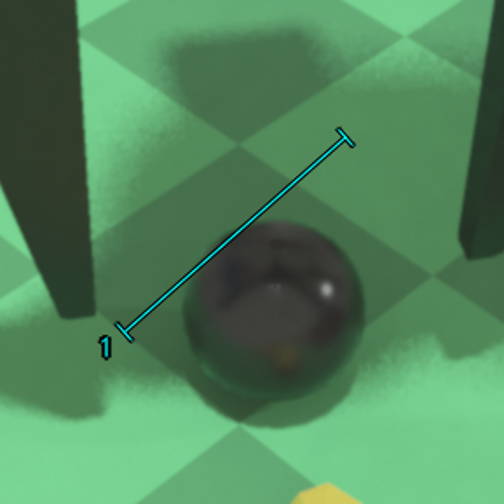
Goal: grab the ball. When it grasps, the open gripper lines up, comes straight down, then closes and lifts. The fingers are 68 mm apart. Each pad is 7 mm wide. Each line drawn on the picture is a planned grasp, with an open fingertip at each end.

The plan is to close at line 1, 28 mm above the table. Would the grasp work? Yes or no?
No
